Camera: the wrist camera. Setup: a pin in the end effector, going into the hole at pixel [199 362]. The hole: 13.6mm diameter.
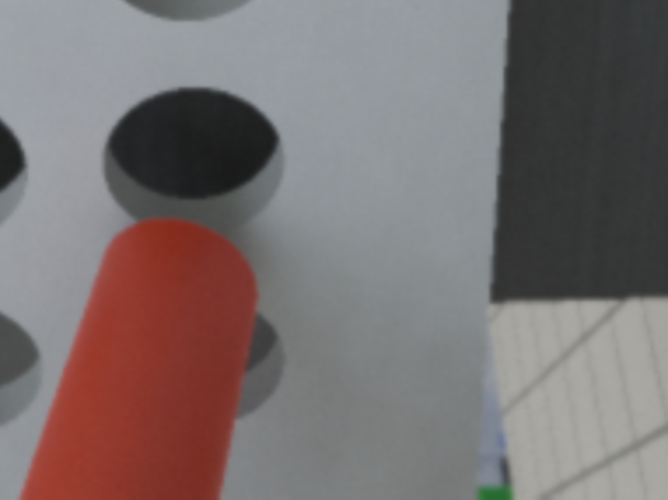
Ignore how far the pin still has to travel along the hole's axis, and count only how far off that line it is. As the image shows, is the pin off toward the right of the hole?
No
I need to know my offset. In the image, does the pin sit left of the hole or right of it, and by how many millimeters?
Left of it, 1 mm
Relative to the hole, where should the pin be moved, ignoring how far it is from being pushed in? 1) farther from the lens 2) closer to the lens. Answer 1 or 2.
1
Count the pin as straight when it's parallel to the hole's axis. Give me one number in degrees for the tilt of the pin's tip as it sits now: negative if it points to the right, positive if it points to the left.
-12°
